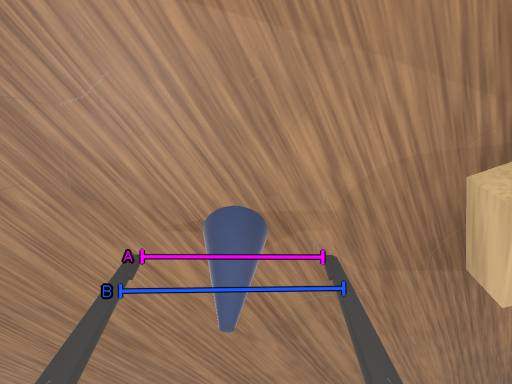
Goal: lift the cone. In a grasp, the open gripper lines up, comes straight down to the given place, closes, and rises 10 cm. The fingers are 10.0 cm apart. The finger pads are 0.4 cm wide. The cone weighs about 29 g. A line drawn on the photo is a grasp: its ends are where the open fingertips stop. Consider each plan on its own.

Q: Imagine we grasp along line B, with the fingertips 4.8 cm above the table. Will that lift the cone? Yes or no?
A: No

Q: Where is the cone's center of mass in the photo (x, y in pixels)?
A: (233, 253)

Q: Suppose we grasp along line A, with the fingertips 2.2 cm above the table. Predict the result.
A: It's held firmly, and lifts cleanly.
